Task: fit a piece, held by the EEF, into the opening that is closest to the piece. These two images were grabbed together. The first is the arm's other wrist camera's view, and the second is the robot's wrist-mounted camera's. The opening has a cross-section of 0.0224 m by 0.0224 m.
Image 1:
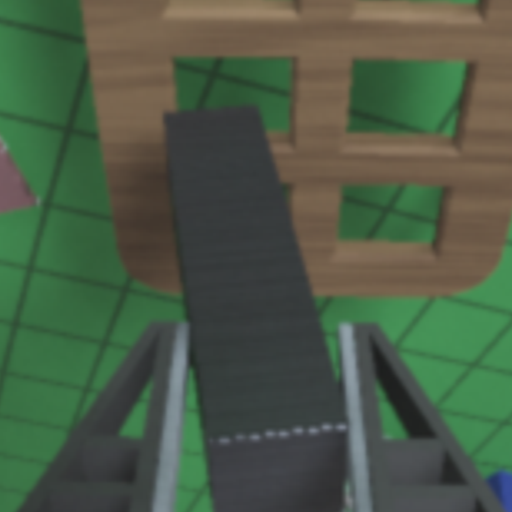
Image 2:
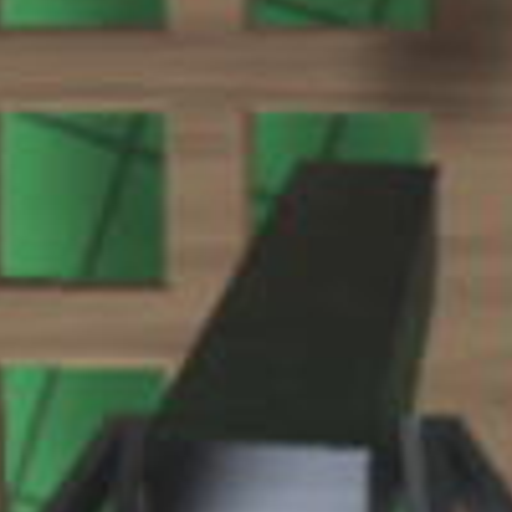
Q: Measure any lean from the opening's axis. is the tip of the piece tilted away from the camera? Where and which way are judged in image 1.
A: yes

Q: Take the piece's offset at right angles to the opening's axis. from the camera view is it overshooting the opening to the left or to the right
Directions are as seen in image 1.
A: to the left

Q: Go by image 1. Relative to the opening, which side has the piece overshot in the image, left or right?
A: Left

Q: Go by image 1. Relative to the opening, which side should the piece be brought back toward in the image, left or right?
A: Right

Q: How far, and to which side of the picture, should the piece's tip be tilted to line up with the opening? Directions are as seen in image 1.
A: 7.8° to the right

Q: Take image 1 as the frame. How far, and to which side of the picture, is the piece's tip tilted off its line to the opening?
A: 7.8° to the left

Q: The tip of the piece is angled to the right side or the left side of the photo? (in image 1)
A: It is angled to the left side.

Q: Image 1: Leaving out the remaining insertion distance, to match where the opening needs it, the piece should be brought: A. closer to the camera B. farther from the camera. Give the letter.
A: B

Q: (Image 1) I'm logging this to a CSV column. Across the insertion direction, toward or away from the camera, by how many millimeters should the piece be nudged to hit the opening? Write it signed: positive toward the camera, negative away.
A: -2.4

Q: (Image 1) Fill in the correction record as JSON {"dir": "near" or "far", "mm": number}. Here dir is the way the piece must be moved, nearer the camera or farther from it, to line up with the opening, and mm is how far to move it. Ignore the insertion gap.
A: {"dir": "far", "mm": 2.4}
